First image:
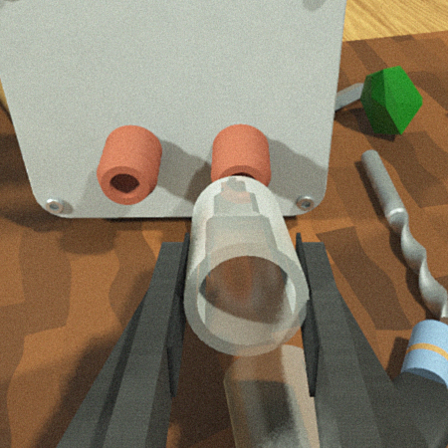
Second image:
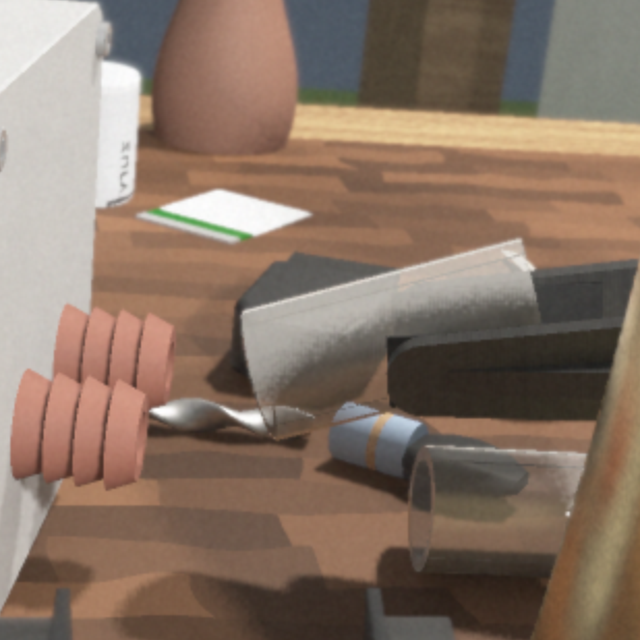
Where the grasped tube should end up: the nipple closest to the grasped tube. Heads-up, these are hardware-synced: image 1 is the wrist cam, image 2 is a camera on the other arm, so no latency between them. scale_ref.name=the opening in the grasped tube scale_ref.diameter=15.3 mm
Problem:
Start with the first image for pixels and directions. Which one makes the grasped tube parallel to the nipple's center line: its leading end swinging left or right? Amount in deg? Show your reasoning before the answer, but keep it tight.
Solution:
Leading end at [236, 218]
30 mm back along its center line: [243, 273]
If it were straight, that would be at [237, 323]
The difference has a component of 6.5 px right
At about 5.65 px/mm, that's 6.5 / 5.65 = 1.2 mm
Its tail end leans asin(1.2 / 30) = 2° that way, so its leading end points left
Answer: 2 deg right
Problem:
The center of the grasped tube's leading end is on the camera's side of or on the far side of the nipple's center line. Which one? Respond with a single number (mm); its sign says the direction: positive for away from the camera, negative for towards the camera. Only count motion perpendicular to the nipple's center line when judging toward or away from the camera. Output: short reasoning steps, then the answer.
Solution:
The first image: leading end at [236, 218], nipple at [241, 184]
The second image: leading end at [259, 375], nipple at [170, 366]
Let g be the gap along the axis, d the offset away from the first image's camera, and s the offset to the right in the first image
s ≈ -1.3 mm
In the first image it looks 7.3 mm out along the axis: 0.59 g + 0.81 d + 0.01 s = 7.3
In the second image it looks 13.0 mm out along the axis: 0.99 g + 0.04 d + 0.1 s = 13.0
Solving: g = 13.3 mm, d = -0.7 mm
Answer: -0.7
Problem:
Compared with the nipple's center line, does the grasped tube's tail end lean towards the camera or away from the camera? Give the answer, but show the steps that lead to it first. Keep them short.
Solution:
Leading end at [236, 218]
30 mm back along its center line: [243, 273]
If it were straight, that would be at [237, 323]
The difference has a component of 41.7 px towards the camera
At about 3.86 px/mm, that's 41.7 / 3.86 = 10.8 mm
Its tail end leans asin(10.8 / 30) = 21° that way, so its leading end points away from the camera
Answer: Towards
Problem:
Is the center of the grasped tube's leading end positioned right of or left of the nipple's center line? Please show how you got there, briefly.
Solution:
Leading end at [236, 218], nipple at [241, 184]
Gap along the axis ≈ 13.2 mm
Pushed straight on, it lands at [236, 182]
Its miss has a component of 5.3 px left
Scale that way ≈ 4.16 px/mm
Offset = 5.3 / 4.16 = 1.3 mm
Answer: Left
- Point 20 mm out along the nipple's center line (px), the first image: [242, 240]
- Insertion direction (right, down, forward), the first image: [-0.02, -0.63, 0.78]
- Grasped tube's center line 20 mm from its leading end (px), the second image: [393, 341]
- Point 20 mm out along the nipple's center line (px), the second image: [305, 381]
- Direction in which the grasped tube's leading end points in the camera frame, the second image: [-0.96, 0.23, 0.18]
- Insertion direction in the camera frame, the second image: [-0.99, -0.12, 0.06]
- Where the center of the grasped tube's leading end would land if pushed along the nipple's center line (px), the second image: [169, 365]
